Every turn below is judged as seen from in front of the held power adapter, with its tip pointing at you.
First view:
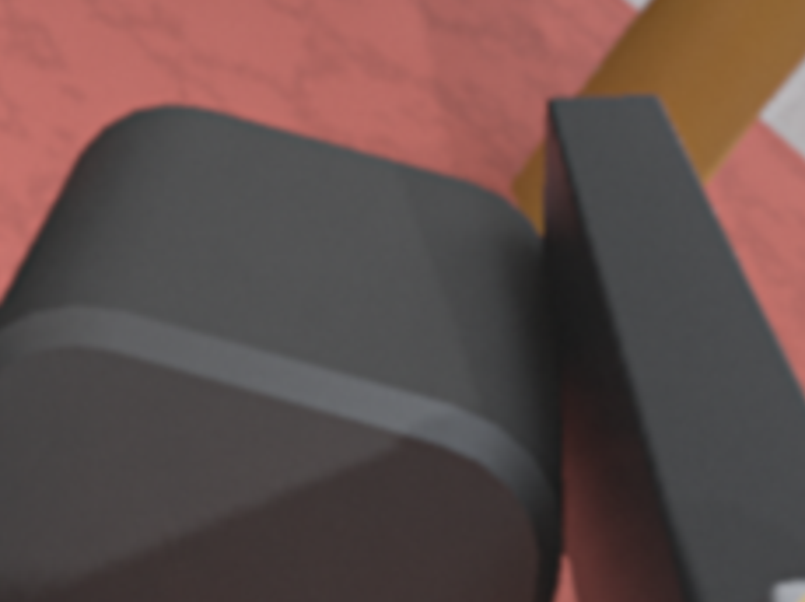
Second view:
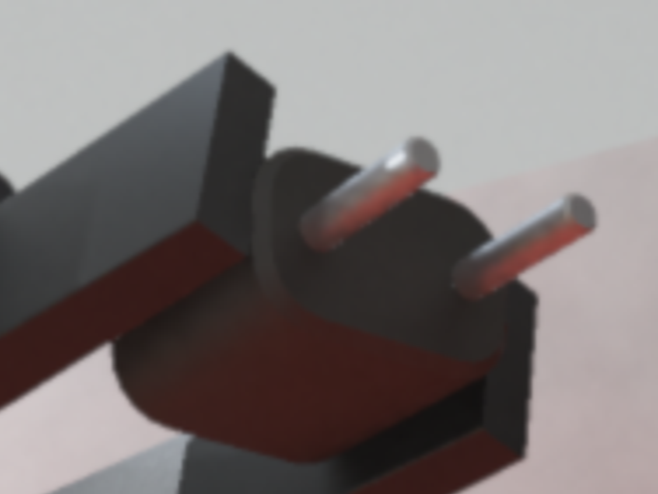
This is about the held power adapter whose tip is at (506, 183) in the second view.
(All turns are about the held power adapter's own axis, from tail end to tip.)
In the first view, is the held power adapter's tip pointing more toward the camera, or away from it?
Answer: Away
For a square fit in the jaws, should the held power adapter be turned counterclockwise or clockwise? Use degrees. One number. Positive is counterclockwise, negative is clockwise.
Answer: -14
